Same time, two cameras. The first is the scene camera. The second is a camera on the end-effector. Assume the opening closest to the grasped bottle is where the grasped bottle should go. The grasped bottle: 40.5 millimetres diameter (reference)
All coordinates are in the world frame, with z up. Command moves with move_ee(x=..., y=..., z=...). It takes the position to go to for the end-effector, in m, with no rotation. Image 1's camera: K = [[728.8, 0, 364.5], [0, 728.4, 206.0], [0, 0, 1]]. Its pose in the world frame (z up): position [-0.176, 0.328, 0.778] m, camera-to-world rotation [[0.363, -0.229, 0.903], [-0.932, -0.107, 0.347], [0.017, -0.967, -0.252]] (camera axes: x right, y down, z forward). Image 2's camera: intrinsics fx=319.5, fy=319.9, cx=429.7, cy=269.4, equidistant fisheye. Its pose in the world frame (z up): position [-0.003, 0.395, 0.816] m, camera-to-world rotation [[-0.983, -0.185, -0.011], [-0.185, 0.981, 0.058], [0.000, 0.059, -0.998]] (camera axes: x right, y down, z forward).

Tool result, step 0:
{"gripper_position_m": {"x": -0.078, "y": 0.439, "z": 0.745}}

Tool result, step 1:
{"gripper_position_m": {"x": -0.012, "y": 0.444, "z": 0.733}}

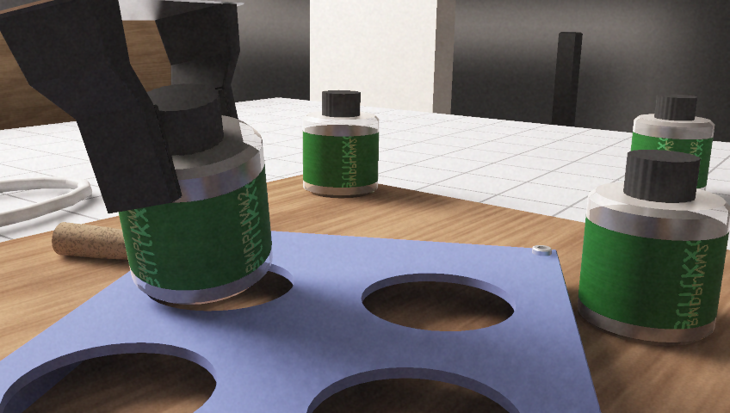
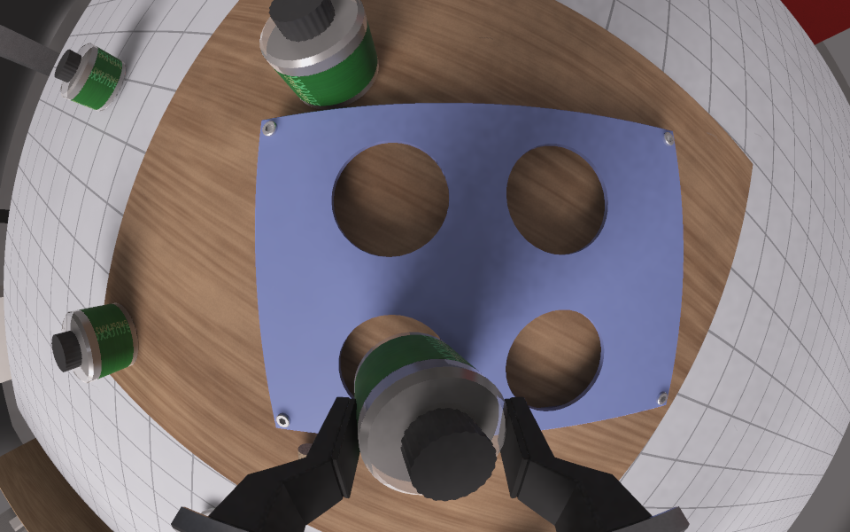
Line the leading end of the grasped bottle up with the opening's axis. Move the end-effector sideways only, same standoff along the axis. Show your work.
Now at {"x": -0.012, "y": 0.444, "z": 0.733}
Move by {"x": 0.007, "y": -0.001, "z": 0.000}
x: -0.012 + 0.007 = -0.005
y: 0.444 - 0.001 = 0.443
z: 0.733 + 0.000 = 0.733
=> move_ee(x=-0.005, y=0.443, z=0.733)
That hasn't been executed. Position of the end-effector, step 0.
{"x": -0.078, "y": 0.439, "z": 0.745}
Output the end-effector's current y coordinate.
0.444
